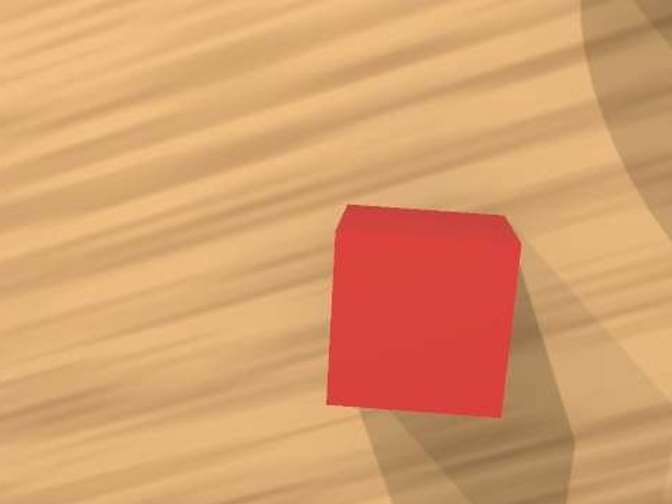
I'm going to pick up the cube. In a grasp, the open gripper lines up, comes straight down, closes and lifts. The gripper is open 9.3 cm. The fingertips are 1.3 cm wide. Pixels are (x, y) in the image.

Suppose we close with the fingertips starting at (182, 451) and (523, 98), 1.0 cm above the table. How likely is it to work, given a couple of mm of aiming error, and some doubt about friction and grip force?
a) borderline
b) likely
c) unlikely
a
